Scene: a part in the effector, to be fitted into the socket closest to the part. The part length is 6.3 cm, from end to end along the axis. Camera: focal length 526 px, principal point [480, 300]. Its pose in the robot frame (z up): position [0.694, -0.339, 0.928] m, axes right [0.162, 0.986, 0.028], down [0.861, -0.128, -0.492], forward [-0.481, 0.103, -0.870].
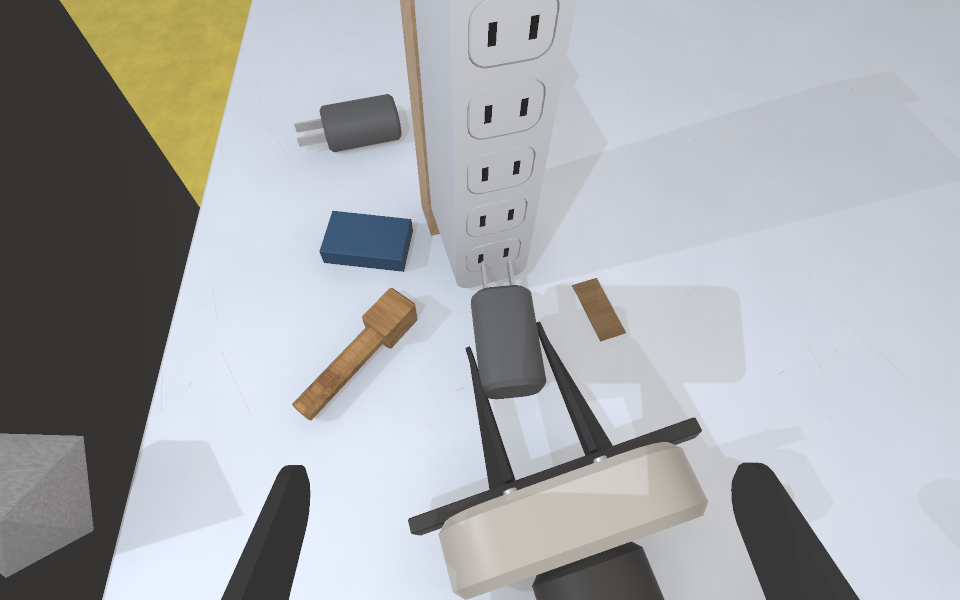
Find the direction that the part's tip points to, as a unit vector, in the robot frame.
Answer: [-1.00, 0.05, 0.06]
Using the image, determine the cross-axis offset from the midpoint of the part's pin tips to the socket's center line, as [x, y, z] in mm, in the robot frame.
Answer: [0.0, -0.1, 2.0]
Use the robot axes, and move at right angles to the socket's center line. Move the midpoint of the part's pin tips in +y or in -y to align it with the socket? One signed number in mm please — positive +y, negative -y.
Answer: 0
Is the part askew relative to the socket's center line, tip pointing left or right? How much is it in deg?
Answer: Right, 11.2 degrees
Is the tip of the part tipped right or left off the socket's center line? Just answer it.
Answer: Right
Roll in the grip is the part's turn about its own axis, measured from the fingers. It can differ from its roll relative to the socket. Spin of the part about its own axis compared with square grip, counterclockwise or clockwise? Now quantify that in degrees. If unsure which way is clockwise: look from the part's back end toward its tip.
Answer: Clockwise, 10.6 degrees
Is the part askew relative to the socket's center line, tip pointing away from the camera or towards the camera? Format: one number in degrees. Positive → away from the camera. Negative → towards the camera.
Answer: -1.0
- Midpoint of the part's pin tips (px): [495, 263]
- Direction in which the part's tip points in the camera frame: [-0.11, -0.90, 0.43]
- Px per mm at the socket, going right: 2.1
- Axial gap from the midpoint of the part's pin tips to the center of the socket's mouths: 3 mm
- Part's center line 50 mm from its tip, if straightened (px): [531, 355]
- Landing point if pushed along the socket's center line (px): [493, 257]
